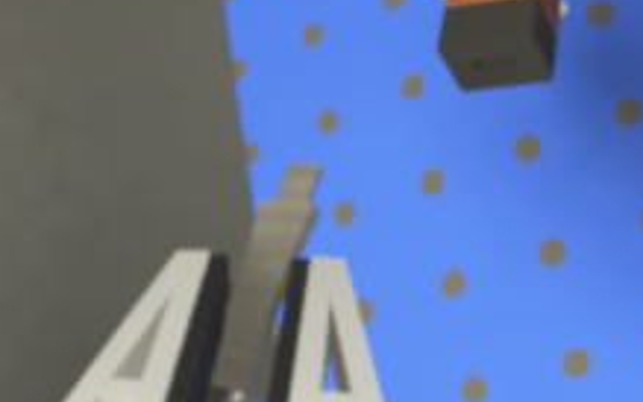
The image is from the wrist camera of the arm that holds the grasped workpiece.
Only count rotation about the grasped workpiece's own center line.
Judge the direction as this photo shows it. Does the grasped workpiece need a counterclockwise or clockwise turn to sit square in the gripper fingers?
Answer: clockwise
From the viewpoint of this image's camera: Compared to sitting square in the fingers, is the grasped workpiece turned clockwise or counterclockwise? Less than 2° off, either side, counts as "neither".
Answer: counterclockwise
